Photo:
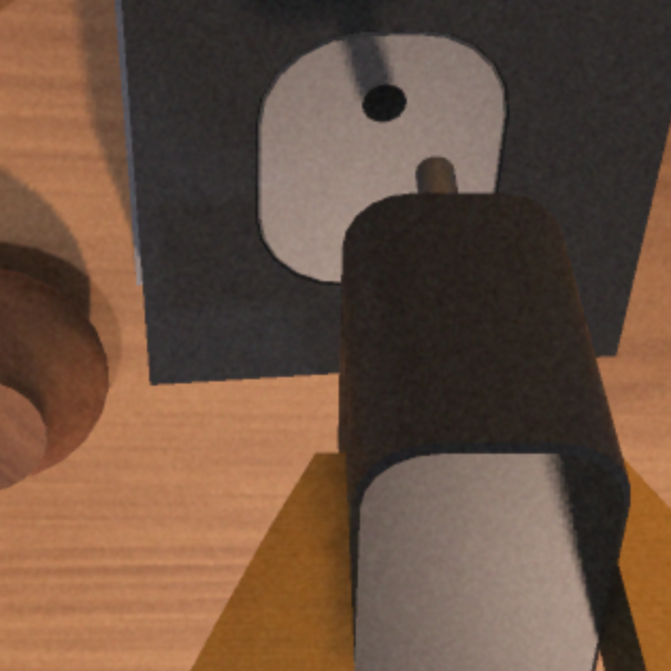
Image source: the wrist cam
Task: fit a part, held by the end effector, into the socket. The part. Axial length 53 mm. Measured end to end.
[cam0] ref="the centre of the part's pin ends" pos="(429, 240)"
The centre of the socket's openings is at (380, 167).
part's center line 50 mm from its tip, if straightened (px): (535, 606)
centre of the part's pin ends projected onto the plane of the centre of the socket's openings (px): (403, 149)
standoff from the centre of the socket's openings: 18.3 mm
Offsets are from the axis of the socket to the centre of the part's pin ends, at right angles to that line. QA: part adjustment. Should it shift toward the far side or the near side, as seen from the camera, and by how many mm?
Far side, 1.7 mm
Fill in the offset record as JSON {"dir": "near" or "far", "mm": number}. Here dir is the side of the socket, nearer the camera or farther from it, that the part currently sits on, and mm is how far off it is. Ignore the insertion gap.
{"dir": "near", "mm": 1.7}
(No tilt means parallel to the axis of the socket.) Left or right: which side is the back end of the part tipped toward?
Left
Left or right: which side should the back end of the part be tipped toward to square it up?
Right
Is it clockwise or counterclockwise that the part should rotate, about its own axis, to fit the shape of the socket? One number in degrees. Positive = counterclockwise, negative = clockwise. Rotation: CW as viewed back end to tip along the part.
-1
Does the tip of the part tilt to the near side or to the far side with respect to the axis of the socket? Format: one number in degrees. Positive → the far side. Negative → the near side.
5
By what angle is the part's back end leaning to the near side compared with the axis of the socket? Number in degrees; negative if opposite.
5
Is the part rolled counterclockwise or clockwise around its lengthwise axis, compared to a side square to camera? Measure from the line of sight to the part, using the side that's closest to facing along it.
clockwise
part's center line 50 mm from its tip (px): (475, 587)
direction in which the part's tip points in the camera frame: [0.00, -0.59, 0.81]
